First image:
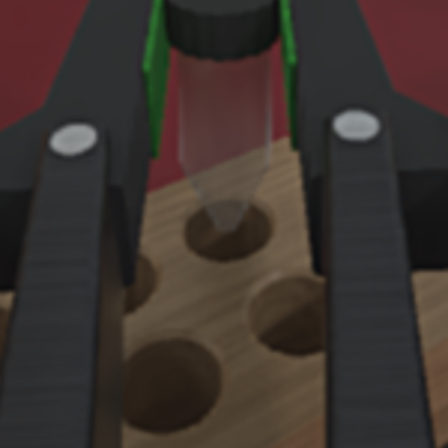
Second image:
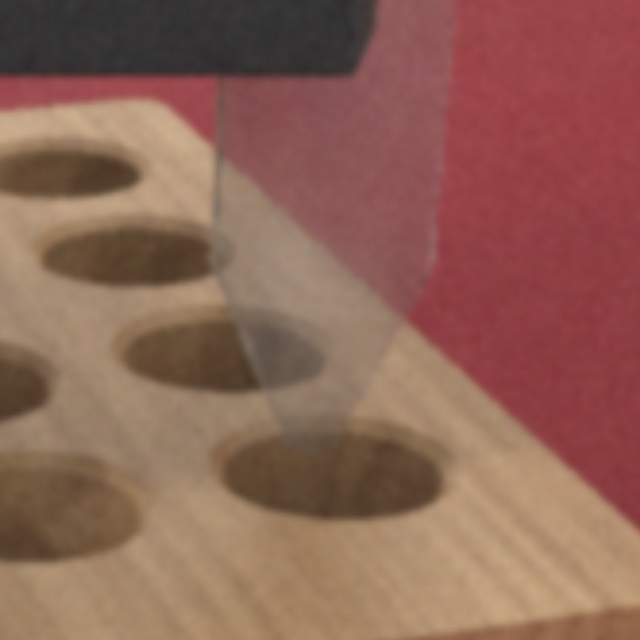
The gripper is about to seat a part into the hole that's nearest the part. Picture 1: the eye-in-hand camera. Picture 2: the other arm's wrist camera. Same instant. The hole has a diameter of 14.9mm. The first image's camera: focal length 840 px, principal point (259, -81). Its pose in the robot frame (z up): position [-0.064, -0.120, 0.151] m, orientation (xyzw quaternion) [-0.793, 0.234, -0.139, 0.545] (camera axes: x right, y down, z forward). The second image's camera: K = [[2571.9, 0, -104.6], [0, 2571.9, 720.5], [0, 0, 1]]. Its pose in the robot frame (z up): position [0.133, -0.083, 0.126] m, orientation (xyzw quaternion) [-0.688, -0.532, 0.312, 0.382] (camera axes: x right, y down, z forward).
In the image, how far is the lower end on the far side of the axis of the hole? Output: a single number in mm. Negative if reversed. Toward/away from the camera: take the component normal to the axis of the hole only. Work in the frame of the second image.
0.2
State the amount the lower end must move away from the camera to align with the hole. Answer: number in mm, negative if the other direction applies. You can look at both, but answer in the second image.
-0.2
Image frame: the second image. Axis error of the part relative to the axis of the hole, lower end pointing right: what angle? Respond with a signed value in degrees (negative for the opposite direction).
0.2
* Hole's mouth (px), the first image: (227, 225)
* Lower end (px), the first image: (226, 223)
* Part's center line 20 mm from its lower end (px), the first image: (224, 121)
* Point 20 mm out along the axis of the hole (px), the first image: (220, 125)
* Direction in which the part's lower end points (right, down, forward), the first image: [0.00, 0.93, 0.36]
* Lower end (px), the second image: (310, 438)
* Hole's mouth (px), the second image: (333, 464)
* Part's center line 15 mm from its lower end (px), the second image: (323, 227)
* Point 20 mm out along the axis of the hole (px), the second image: (353, 176)
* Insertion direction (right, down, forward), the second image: [0.02, 0.86, 0.51]
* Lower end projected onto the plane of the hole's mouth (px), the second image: (308, 462)
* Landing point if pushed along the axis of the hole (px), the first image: (227, 232)
